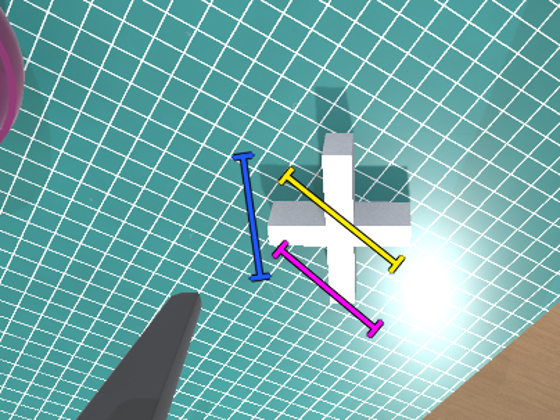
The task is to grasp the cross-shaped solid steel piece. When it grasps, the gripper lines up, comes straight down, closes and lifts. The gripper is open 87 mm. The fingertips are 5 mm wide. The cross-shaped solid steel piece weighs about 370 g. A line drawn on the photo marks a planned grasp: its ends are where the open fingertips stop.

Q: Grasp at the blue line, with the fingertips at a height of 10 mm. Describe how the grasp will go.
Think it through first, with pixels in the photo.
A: Open fingertips: [260, 277] and [242, 156]
Way in: clear.
Between the pads: nothing. They close 8 mm to the side of it.
Answer: The fingers miss it, and close on air.
